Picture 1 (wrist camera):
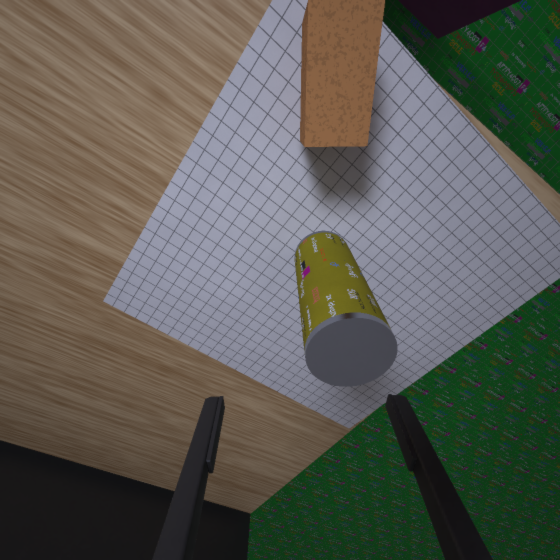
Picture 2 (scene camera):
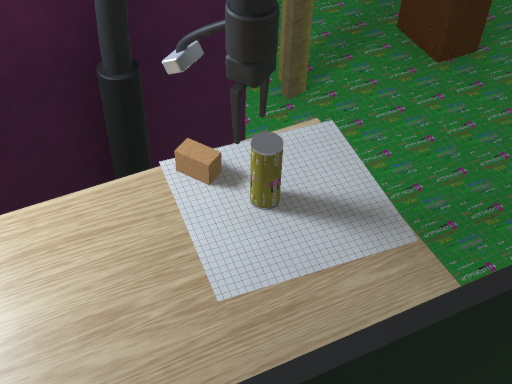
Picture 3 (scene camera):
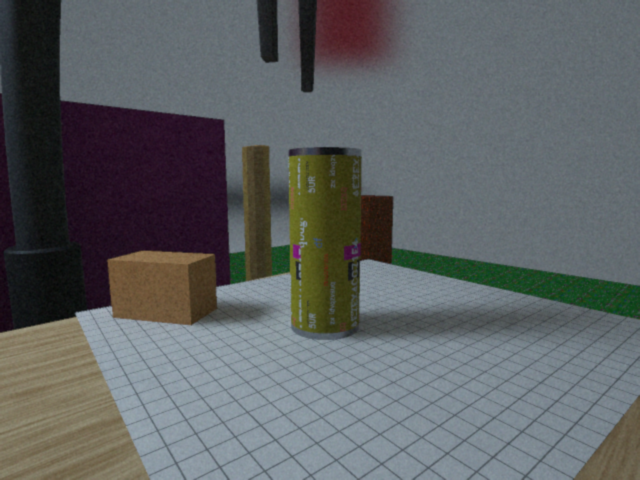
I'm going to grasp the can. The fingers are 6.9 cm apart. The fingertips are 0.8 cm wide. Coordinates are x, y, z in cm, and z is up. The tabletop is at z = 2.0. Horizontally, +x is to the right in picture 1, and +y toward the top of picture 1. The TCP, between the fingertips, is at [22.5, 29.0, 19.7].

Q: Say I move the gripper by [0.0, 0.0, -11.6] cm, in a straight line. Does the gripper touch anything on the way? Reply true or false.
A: true

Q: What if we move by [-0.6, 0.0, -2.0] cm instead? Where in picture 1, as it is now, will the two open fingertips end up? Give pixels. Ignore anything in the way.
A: [217, 367] and [360, 365]

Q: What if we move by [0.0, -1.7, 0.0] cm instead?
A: [227, 426] and [379, 424]

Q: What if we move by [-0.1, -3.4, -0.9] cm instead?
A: [230, 431] and [366, 430]

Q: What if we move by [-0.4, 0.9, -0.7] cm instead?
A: [216, 374] and [376, 372]

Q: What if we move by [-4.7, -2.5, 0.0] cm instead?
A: [128, 437] and [276, 436]

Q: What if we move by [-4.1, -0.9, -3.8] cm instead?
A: [162, 353] and [287, 352]

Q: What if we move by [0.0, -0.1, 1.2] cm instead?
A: [219, 429] and [395, 427]

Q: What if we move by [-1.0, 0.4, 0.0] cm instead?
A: [200, 394] and [365, 393]
